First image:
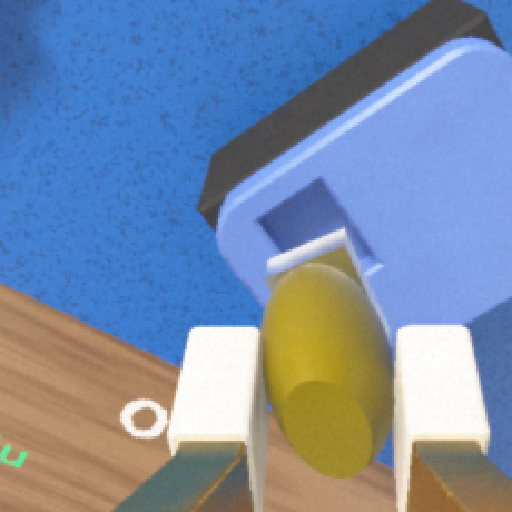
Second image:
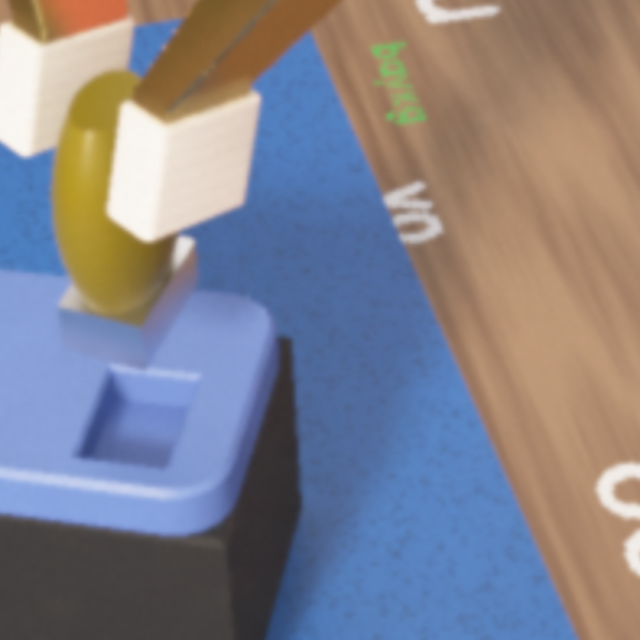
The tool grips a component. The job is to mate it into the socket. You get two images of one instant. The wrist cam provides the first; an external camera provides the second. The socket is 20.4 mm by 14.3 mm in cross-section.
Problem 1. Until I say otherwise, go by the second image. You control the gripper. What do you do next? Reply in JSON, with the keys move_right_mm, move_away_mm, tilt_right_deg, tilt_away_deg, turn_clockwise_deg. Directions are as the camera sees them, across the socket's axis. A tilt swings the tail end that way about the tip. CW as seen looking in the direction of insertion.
{"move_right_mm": -0.8, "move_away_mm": -1.8, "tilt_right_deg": 0, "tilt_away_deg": 5, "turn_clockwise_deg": -10}
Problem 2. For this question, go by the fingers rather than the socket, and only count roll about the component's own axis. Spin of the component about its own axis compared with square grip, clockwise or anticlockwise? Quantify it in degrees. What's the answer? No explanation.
23° anticlockwise
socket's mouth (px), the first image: x=319, y=243
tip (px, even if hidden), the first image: x=330, y=293
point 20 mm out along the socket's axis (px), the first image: x=325, y=288
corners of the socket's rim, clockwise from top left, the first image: x=257, y=222, x=321, y=179, x=379, y=264, x=318, y=303
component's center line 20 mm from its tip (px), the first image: x=329, y=344
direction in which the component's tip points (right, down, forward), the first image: [0.01, -0.43, 0.90]
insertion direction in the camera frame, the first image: [-0.06, -0.48, 0.88]
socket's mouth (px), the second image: x=138, y=415
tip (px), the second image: x=132, y=318
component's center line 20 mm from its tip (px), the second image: x=121, y=223
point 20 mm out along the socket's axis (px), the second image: x=127, y=317
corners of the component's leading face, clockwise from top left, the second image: x=119, y=268, x=195, y=287, x=145, y=371, x=67, y=350
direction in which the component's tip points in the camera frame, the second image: [0.07, 0.79, 0.62]
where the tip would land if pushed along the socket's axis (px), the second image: x=142, y=406
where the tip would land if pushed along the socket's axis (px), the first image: x=324, y=252
